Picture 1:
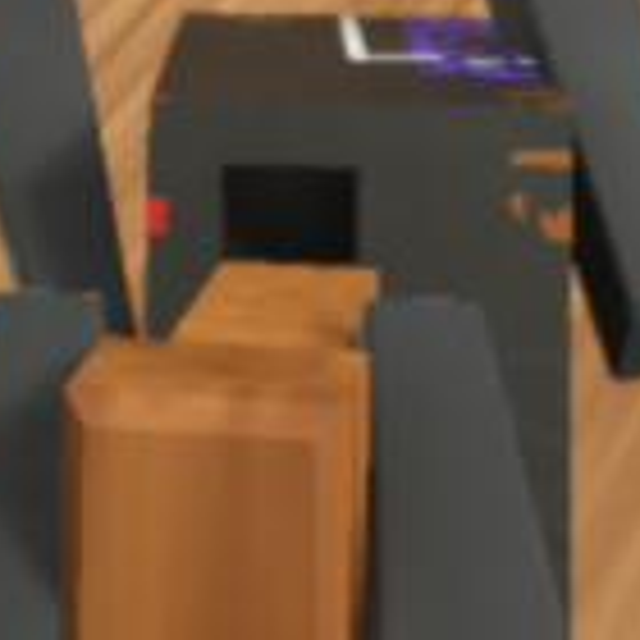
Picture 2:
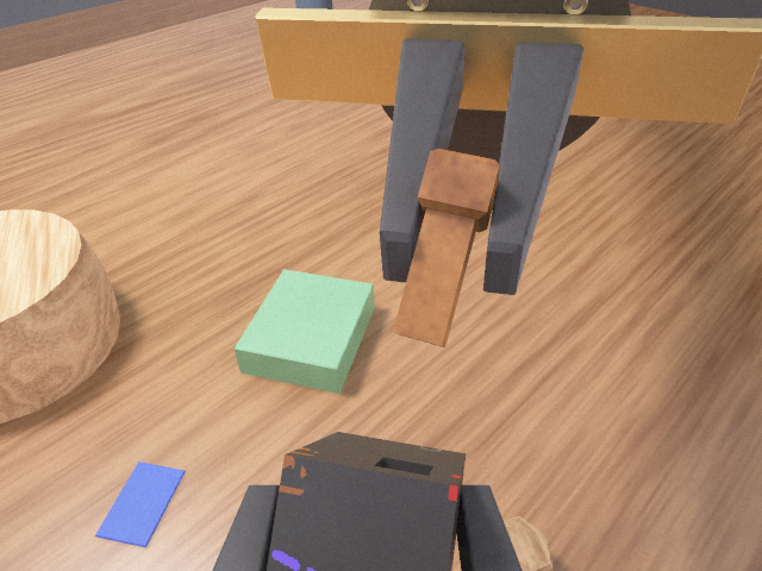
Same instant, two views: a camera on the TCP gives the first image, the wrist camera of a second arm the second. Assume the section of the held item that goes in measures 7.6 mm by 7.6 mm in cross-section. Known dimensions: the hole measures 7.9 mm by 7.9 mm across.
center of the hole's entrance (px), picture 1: (289, 235)
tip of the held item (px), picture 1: (298, 345)
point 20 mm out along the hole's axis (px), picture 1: (290, 323)
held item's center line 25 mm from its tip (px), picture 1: (215, 520)
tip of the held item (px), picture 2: (419, 340)
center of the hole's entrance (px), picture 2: (404, 466)
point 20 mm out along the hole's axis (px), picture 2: (422, 331)
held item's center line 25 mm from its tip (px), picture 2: (461, 187)
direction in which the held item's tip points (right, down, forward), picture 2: [-0.27, 0.96, -0.09]
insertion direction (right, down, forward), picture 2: [-0.14, 0.98, -0.11]
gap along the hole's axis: 18.7 mm
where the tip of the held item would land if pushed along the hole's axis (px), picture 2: (403, 464)
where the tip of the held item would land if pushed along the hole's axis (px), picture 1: (296, 259)

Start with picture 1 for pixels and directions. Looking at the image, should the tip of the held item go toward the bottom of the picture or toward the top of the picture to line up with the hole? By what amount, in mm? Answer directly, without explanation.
up, 1.3 mm

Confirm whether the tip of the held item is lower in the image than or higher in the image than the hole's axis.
lower

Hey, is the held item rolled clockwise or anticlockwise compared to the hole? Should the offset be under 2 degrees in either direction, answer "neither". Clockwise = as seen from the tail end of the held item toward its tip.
neither

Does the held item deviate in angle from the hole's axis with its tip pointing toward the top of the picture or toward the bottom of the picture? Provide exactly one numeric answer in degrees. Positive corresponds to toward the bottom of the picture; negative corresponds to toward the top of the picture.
0
